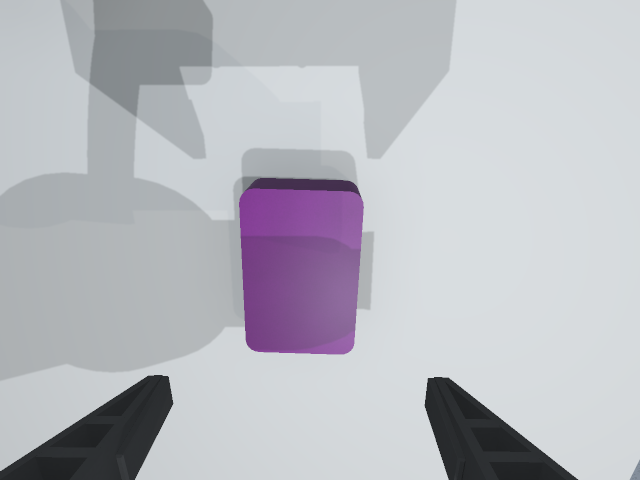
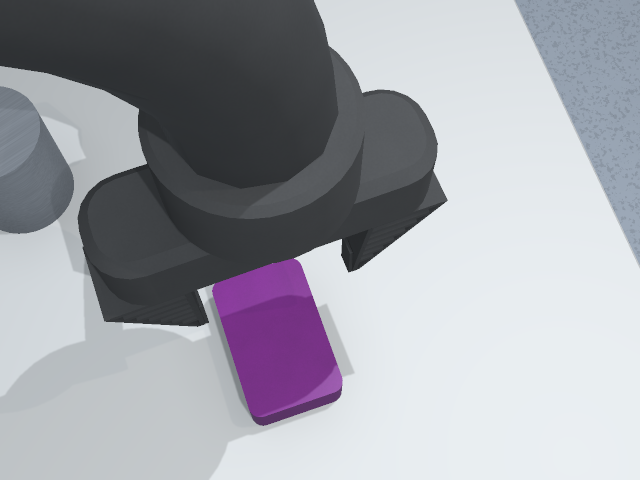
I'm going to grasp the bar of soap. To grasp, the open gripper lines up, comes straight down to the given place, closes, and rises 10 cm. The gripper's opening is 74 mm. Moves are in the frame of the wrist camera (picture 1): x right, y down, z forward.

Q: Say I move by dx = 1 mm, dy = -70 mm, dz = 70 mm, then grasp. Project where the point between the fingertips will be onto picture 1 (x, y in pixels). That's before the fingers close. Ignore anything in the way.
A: (308, 185)

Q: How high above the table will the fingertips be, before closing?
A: 10 mm

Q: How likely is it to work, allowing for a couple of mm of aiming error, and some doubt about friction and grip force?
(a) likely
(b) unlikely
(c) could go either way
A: c
